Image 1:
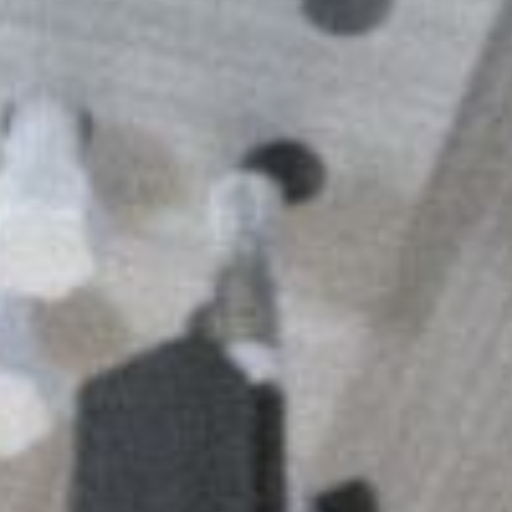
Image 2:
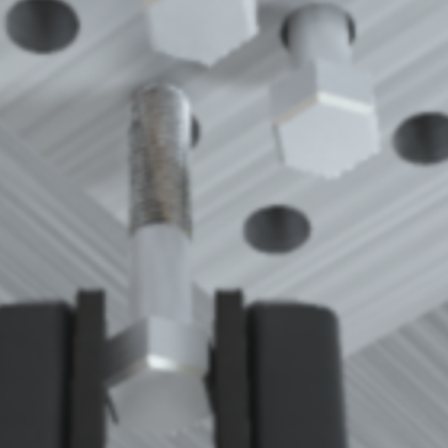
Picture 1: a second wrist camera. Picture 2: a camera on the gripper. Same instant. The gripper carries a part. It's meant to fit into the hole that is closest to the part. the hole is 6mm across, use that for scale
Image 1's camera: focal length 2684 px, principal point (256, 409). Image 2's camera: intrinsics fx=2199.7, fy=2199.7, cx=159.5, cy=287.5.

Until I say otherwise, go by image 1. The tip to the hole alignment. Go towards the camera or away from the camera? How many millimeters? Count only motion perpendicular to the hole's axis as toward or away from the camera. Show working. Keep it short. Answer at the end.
Image 1: tip at (248, 197), hole at (282, 173)
Image 2: tip at (160, 105), hole at (164, 132)
Let g be the gap along the axis, d the offset away from image 1's camera, and s the offset to the right in image 1
s ≈ -2.3 mm
In image 1 it looks 1.6 mm out along the axis: 0.65 g + 0.76 d + 0.01 s = 1.6
In image 2 it looks -2.2 mm out along the axis: 0.66 g - 0.42 d + 0.62 s = -2.2
Solving: g = 0.1 mm, d = 2.0 mm
=> towards, 2.0 mm

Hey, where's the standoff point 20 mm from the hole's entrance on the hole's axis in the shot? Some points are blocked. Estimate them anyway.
(284, 382)

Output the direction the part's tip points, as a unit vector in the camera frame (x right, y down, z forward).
[0.00, -0.71, 0.70]

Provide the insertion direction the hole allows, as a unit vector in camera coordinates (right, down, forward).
[0.00, -0.71, 0.70]

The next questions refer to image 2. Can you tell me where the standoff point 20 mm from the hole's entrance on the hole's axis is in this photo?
(164, 303)

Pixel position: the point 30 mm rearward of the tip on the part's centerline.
(160, 373)

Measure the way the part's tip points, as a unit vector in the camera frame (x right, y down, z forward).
[0.00, -0.71, 0.70]

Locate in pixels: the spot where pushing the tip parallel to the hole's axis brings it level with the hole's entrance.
(160, 104)

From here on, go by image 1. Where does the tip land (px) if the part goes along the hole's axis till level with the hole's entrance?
(248, 196)
